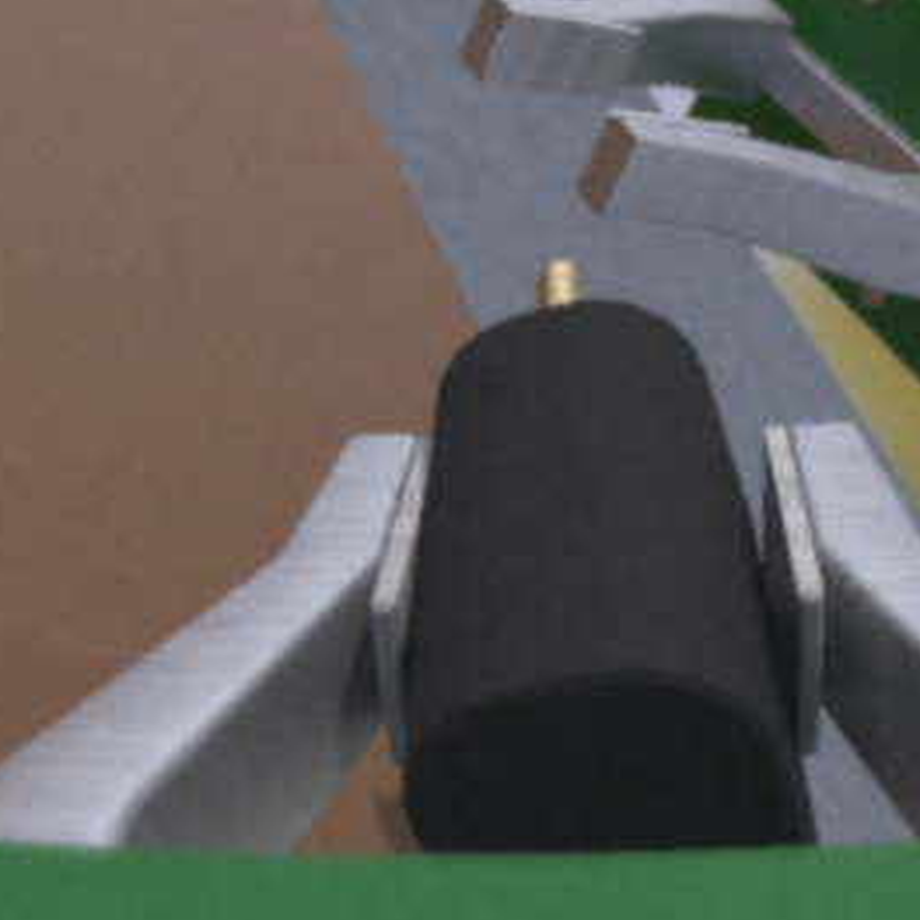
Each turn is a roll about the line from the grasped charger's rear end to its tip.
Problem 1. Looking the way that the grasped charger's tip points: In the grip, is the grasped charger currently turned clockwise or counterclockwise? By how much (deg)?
Counterclockwise, 15°
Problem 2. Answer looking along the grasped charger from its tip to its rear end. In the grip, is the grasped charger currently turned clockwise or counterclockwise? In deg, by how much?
Clockwise, 15°
